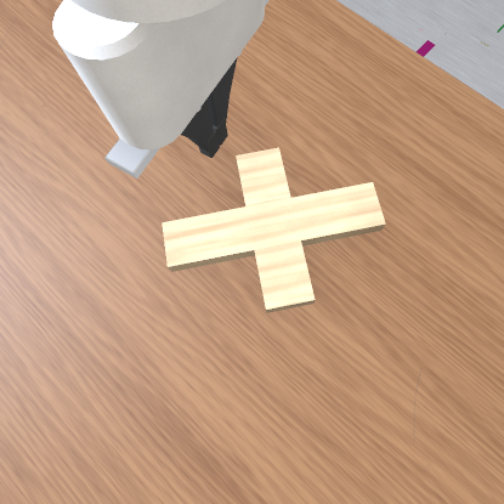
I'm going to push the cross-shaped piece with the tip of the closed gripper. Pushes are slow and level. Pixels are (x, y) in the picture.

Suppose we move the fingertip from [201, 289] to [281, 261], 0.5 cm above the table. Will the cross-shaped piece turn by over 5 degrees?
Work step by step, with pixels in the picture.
In the picture, it goes mostly right.
The center of mass is at [273, 226].
The push's line passes below the center of mass.
Pushing right, below the center of mass, turns it counterclockwise.
Answer: Yes.
